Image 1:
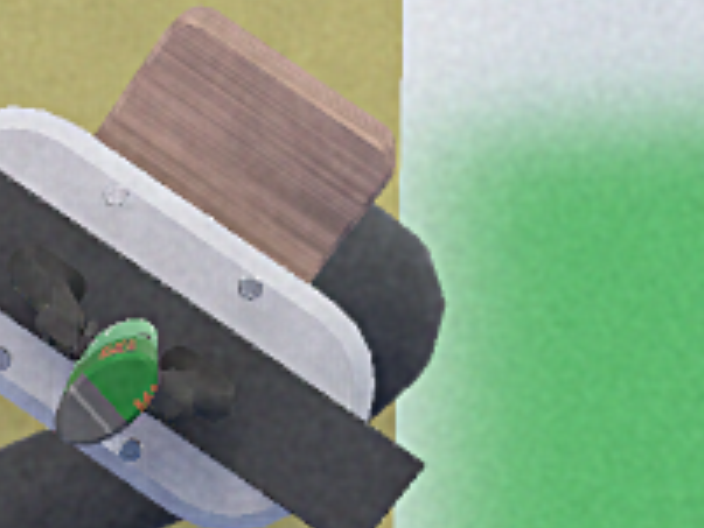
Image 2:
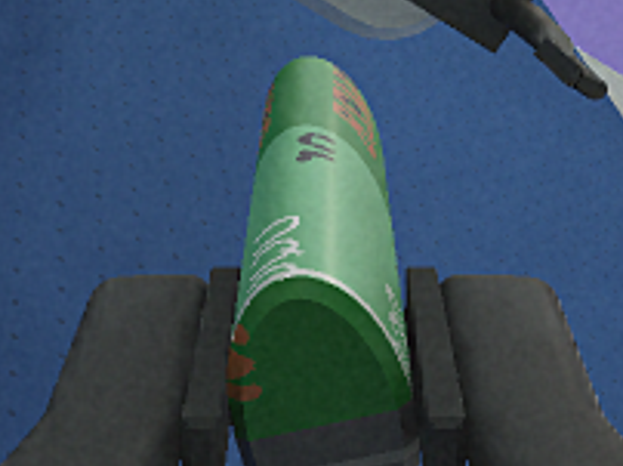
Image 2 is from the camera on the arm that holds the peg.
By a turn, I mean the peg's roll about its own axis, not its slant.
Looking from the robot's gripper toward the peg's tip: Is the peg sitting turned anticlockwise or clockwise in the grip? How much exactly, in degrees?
Anticlockwise, 13°
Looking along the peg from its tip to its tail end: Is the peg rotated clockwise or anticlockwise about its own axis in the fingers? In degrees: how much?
Clockwise, 13°
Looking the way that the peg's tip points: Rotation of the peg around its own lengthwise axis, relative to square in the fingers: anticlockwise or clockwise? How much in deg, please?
Anticlockwise, 13°
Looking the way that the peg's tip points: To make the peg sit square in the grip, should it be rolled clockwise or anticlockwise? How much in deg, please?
Clockwise, 13°
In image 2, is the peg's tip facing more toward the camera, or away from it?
Away
